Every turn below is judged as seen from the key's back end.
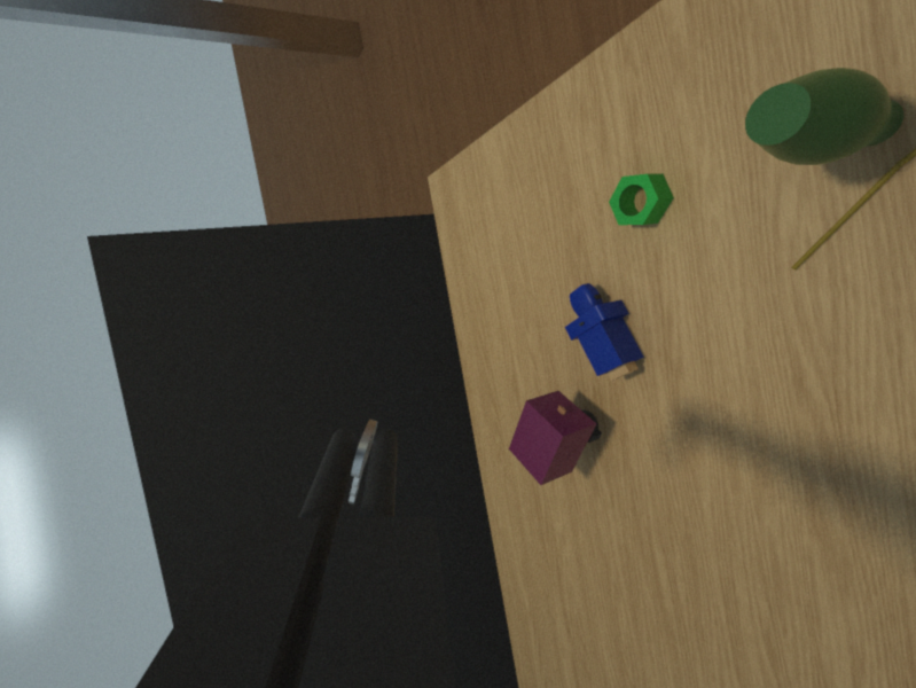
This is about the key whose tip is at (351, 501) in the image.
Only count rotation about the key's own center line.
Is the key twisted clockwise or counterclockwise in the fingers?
Clockwise
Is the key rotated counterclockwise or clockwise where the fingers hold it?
Clockwise
